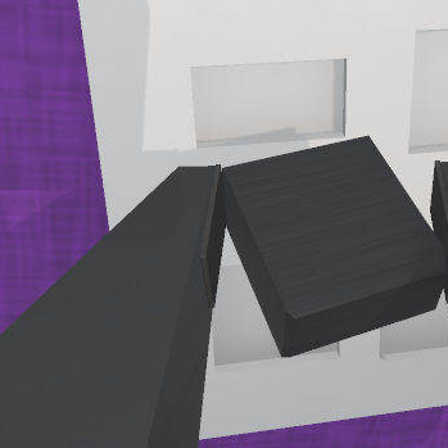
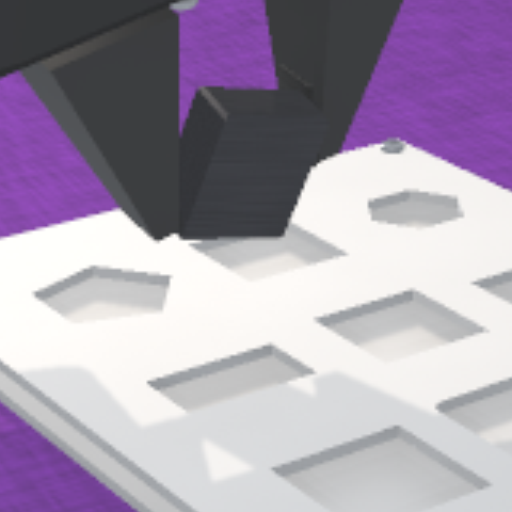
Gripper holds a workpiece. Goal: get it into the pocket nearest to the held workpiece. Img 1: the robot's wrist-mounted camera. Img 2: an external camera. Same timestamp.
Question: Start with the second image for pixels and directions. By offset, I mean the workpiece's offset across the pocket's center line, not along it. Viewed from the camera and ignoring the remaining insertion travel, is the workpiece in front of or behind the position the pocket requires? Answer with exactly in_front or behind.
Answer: behind
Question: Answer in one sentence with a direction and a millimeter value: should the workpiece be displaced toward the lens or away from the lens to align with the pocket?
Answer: It should be displaced 0.7 mm toward the lens.
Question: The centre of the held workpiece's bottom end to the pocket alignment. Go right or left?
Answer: right
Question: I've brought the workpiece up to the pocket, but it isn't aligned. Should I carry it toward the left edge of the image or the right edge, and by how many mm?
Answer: The right edge, 0.8 mm
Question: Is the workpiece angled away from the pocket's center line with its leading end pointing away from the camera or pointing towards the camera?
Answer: away
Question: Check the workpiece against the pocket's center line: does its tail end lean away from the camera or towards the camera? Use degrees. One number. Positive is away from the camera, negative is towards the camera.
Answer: -10
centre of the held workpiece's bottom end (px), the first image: x=293, y=172
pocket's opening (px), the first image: x=271, y=103
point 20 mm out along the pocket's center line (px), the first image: x=285, y=147
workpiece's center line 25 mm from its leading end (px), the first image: x=365, y=305
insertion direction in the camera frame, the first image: [-0.18, -0.41, 0.89]
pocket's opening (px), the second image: x=231, y=377
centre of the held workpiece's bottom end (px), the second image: x=218, y=224
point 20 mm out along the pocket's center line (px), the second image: x=226, y=280
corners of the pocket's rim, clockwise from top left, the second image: x=145, y=382, x=271, y=343, x=317, y=372, x=188, y=413
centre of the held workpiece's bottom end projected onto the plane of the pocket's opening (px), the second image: x=227, y=375
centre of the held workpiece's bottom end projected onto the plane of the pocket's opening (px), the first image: x=269, y=98
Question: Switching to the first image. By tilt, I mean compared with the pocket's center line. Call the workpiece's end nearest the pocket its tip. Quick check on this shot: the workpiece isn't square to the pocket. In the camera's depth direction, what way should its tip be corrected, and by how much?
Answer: Away from the camera, 22°
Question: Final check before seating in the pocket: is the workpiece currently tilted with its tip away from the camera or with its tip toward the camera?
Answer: It is tilted with its tip 22° toward the camera.
